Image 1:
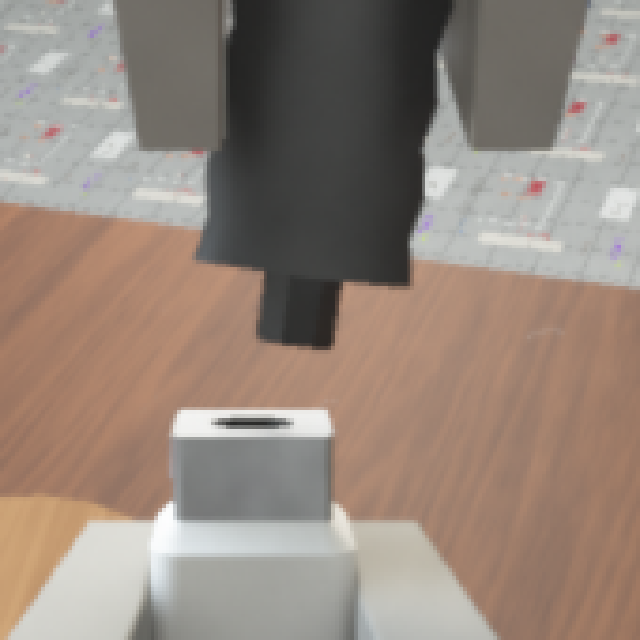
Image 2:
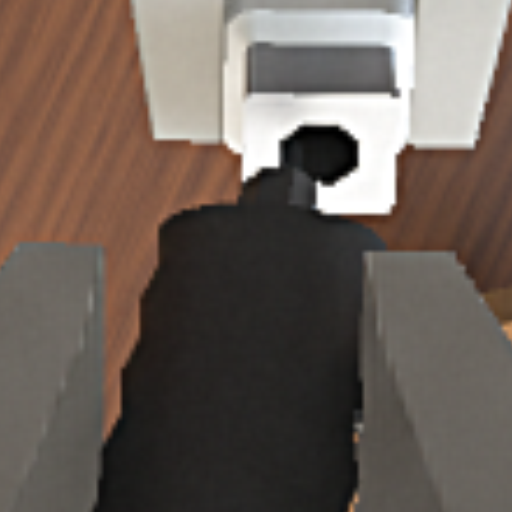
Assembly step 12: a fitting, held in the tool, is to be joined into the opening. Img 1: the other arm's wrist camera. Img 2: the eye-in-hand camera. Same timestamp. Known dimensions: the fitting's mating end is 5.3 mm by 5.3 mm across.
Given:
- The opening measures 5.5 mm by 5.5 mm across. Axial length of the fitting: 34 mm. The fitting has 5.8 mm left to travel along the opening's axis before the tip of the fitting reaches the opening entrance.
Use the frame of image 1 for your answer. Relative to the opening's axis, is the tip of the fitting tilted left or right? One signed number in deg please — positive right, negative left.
-8
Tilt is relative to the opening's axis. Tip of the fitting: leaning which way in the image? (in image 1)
Left
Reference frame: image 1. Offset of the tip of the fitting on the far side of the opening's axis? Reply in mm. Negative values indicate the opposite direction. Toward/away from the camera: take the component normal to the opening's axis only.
-1.3
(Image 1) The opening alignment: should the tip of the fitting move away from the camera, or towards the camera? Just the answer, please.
away
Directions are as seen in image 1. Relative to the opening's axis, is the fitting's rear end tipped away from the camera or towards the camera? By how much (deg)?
1 deg away
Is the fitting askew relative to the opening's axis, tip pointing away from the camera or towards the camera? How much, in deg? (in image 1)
1 deg towards
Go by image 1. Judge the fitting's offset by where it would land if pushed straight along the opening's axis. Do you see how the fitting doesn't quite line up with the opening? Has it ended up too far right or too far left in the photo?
It's ended up too far right.
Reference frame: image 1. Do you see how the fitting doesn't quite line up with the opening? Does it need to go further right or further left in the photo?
It needs to go further left.
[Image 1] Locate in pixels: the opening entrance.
(252, 422)
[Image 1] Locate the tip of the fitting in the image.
(293, 343)
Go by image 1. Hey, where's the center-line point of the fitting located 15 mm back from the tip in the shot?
(323, 125)
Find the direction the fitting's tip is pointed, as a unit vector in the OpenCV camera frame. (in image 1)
[-0.13, 0.99, 0.08]
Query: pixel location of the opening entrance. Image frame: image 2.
(319, 154)
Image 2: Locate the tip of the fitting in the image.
(280, 193)
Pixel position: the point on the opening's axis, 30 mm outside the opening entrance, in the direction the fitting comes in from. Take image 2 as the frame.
(331, 490)
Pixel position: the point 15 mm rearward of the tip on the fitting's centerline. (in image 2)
(249, 355)
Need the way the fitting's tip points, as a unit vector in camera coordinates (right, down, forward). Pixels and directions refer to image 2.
[0.15, -0.59, 0.80]
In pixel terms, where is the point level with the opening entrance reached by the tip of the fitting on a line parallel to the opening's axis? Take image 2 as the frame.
(280, 138)
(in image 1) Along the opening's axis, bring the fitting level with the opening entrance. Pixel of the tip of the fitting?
(293, 425)
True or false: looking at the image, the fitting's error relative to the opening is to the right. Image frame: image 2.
False
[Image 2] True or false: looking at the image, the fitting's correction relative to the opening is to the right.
True
